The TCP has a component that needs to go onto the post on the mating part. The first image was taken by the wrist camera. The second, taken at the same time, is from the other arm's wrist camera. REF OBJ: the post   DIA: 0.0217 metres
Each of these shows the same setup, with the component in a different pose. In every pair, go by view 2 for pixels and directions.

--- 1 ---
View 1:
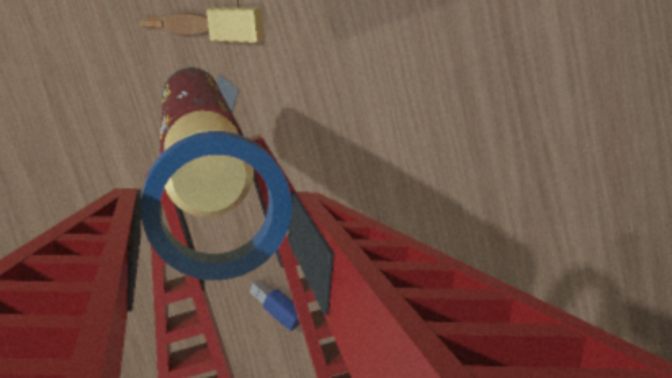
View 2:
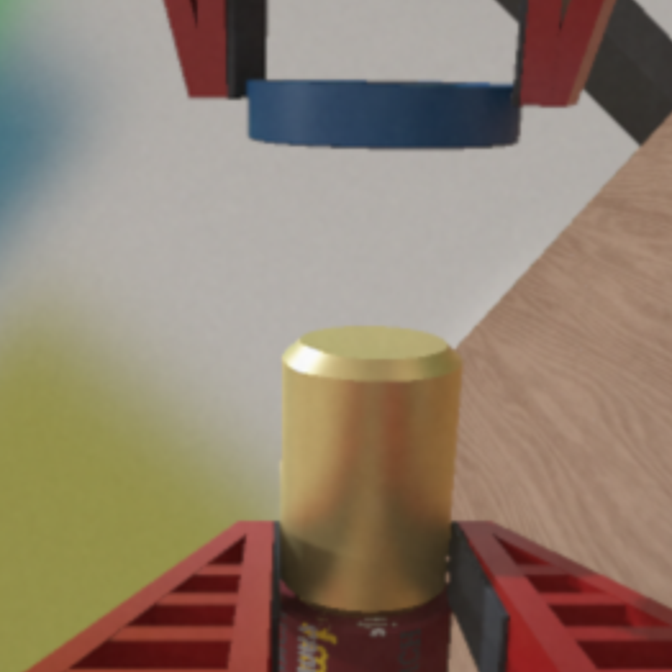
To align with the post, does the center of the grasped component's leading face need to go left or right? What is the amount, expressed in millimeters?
0.0 mm

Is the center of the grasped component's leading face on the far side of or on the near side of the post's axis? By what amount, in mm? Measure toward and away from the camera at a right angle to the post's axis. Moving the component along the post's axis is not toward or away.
0.0 mm
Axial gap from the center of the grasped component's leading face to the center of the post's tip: 22.6 mm

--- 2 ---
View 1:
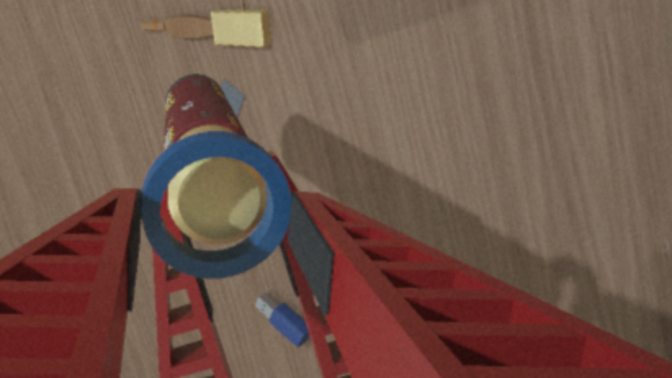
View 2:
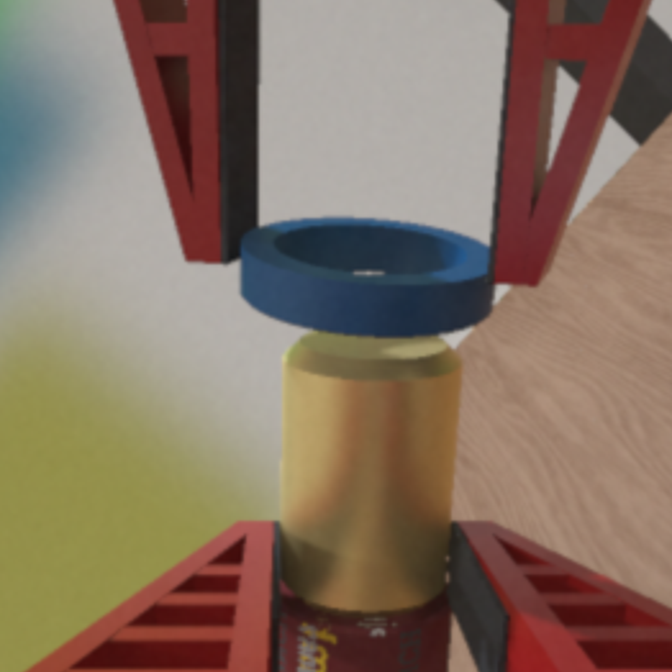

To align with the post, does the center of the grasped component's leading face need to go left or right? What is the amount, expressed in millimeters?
Right, 1.1 mm

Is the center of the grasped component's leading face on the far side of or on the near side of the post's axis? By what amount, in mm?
Far side, 1.5 mm
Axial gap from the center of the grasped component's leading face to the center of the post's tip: 4.9 mm

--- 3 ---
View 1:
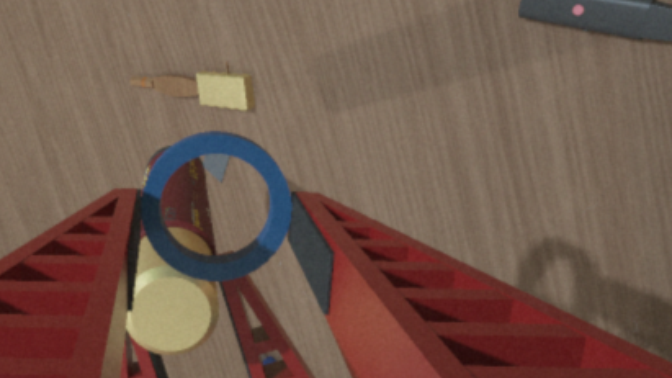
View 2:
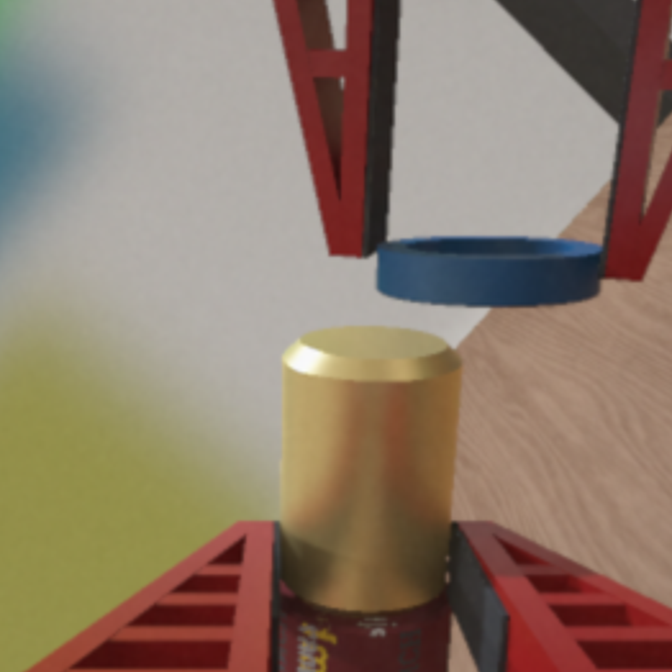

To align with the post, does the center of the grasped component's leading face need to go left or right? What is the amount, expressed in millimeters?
Left, 13.9 mm

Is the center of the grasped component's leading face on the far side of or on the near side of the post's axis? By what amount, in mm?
Far side, 23.9 mm
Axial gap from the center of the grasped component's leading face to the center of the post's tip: 2.1 mm

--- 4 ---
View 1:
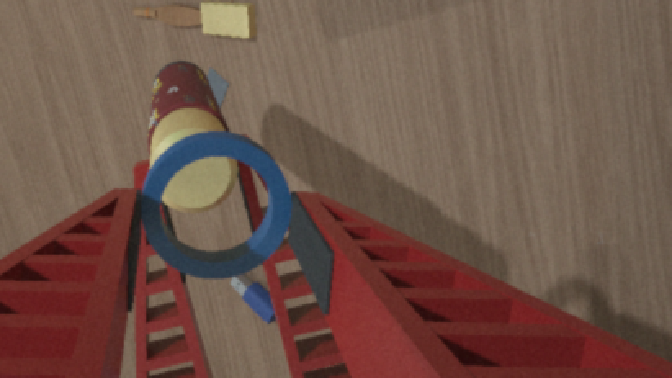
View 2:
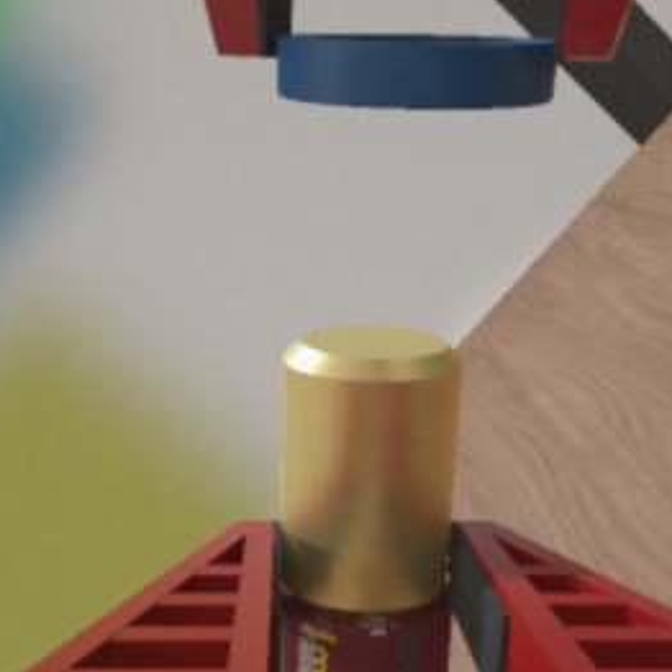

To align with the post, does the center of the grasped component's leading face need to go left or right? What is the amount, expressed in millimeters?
Left, 3.2 mm

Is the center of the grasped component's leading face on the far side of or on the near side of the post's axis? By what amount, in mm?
Far side, 0.7 mm
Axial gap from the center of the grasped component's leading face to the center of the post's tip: 27.1 mm
